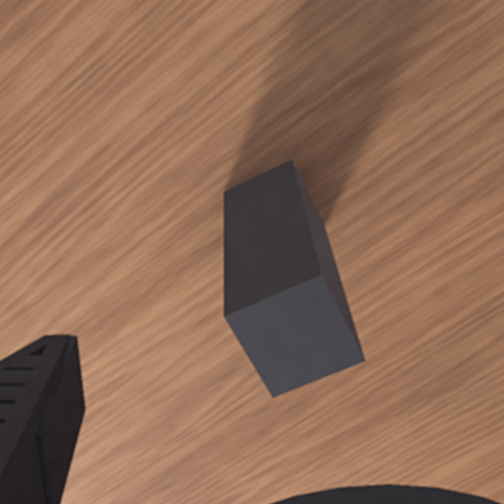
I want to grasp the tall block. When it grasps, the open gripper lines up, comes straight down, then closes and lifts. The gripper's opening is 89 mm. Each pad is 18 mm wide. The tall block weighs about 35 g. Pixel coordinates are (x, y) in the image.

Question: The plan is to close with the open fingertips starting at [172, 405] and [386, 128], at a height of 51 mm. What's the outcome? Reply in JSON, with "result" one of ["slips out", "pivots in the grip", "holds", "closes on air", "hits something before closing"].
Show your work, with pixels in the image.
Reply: Way in: clear.
The fingers overlap it by 19 mm from their tips.
Width at the pads: 30 mm
Once gripped, the pads press on it about 5° from head-on.
Weight: about 35 g
Center of mass: [283, 263], 6 mm horizontally from the middle of where it's gripped
The pads can hold that.
Answer: {"result": "holds"}
